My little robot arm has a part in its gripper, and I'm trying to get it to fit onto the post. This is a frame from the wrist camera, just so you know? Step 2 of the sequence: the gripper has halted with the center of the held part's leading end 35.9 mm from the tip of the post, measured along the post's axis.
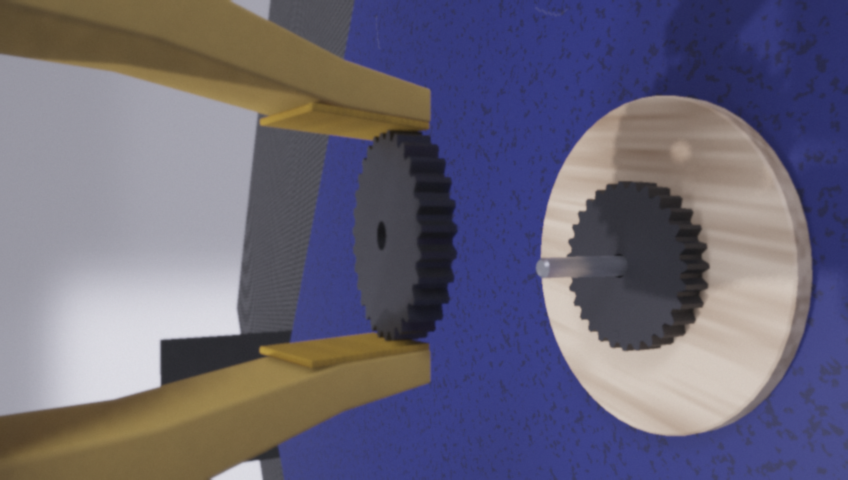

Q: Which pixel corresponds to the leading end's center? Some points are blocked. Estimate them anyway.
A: [413, 235]
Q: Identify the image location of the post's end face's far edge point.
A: [536, 267]
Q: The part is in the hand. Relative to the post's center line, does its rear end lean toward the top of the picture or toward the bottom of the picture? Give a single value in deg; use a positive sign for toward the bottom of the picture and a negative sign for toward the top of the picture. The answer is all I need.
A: 0
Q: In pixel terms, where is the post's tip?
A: [540, 268]
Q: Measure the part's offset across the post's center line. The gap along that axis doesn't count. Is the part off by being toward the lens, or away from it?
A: Toward the lens, 3.5 mm.
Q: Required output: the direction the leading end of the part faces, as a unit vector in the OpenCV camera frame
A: [0.92, -0.01, 0.38]
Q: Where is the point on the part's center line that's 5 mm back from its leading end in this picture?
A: [391, 235]
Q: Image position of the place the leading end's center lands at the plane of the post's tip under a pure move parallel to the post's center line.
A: [548, 235]
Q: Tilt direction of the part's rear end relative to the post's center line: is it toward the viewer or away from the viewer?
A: away
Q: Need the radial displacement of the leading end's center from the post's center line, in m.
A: 0.0088
